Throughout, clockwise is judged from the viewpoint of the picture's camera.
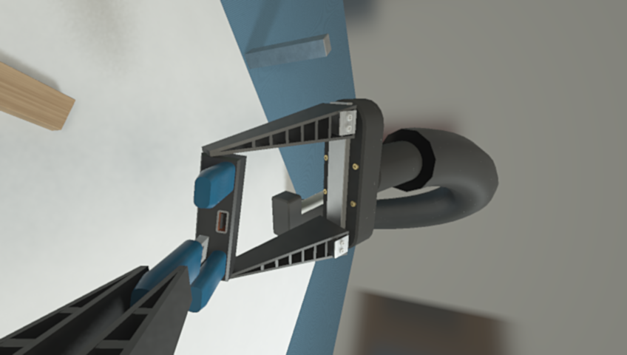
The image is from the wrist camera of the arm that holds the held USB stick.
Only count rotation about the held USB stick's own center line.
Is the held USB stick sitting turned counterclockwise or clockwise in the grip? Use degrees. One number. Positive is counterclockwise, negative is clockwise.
-13

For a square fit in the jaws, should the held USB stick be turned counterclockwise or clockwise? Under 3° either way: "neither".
Counterclockwise

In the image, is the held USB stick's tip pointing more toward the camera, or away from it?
Away
